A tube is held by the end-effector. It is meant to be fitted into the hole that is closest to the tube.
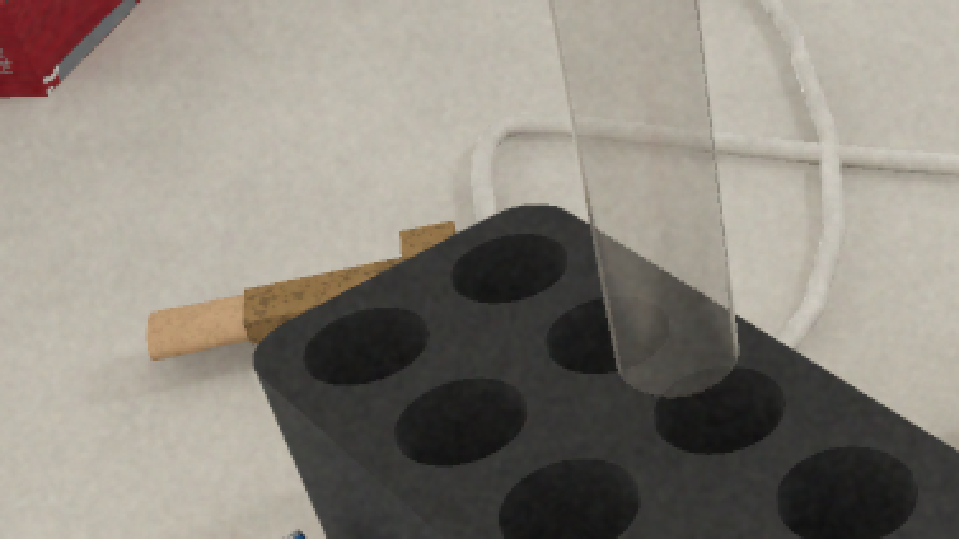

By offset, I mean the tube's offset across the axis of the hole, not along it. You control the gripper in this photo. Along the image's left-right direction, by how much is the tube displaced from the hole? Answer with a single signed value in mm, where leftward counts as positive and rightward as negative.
+4.4 mm
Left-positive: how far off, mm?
4.4 mm
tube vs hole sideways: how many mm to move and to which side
4.4 mm, right
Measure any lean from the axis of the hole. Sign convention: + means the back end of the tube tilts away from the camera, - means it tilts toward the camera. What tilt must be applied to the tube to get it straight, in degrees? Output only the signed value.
+2.2
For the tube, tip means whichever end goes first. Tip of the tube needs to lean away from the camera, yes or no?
No
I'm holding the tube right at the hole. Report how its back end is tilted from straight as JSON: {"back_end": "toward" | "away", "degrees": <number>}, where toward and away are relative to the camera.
{"back_end": "toward", "degrees": 2.2}
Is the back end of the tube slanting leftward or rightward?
It slants rightward.
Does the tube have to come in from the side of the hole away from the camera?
No
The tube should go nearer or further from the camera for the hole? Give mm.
Further, 3.3 mm.
